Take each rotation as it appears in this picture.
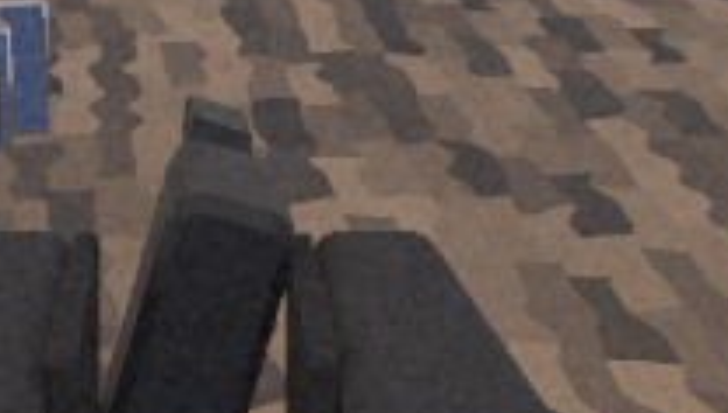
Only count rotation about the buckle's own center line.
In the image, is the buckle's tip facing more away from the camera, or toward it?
away
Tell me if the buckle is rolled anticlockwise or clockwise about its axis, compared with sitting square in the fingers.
clockwise
